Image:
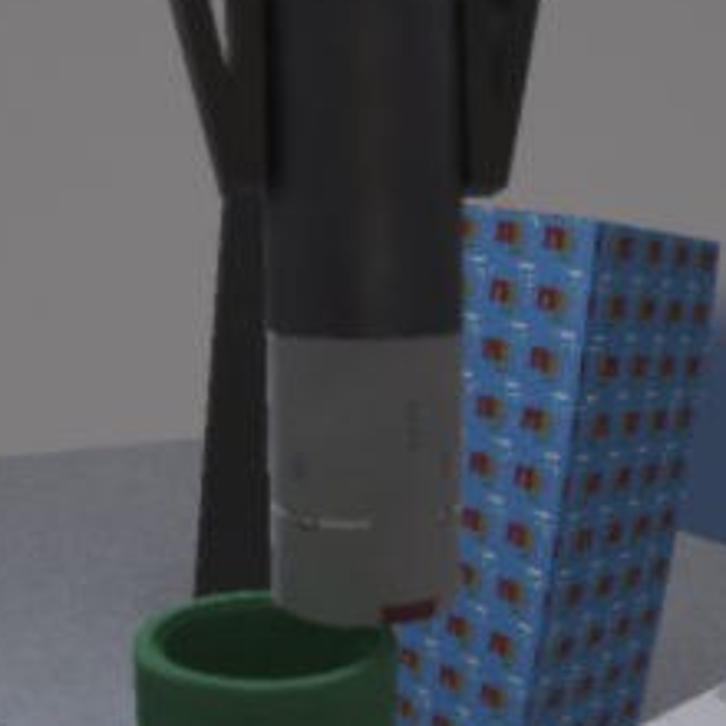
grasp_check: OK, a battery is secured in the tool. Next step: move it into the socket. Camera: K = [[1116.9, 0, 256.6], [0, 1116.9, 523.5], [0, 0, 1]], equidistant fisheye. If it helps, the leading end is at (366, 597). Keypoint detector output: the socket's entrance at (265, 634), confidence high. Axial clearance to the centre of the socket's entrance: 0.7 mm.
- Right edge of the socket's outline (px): (369, 635)
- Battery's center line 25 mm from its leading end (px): (365, 341)
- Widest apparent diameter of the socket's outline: 207 px
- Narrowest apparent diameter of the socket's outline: 76 px
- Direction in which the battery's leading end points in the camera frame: [0.03, 0.96, 0.27]
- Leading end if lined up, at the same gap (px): (265, 627)
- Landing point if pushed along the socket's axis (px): (365, 603)
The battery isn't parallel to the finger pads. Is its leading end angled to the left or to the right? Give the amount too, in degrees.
1 degree right
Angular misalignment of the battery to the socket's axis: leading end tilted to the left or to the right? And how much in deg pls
1 degree right
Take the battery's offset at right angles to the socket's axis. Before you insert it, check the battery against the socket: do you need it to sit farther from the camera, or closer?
Closer
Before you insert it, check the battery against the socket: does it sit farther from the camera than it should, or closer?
Farther
